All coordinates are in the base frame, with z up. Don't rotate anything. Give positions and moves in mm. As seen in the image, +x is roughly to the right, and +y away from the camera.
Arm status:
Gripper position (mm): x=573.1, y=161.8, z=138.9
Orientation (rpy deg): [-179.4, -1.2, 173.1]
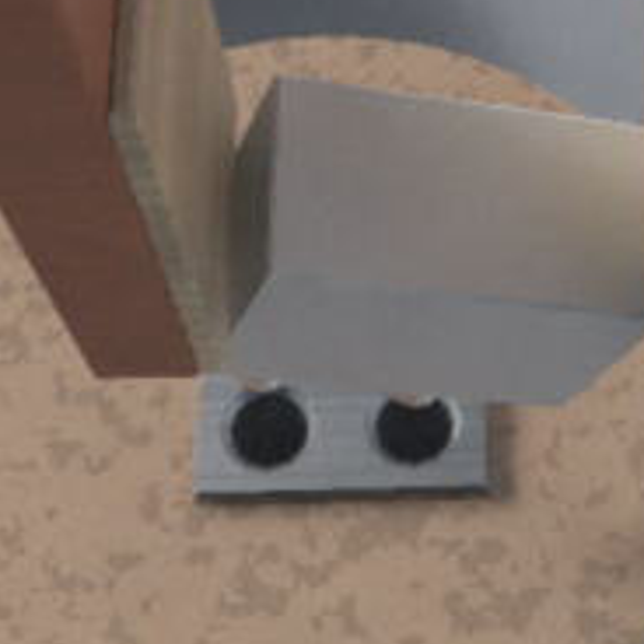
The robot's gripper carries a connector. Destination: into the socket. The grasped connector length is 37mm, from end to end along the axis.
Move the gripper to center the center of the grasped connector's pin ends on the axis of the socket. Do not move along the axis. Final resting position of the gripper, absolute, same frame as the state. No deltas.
x=571.8, y=163.5, z=138.9
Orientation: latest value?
[-179.4, -1.2, 173.1]
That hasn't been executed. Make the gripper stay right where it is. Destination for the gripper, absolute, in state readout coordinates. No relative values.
x=573.1, y=161.8, z=138.9
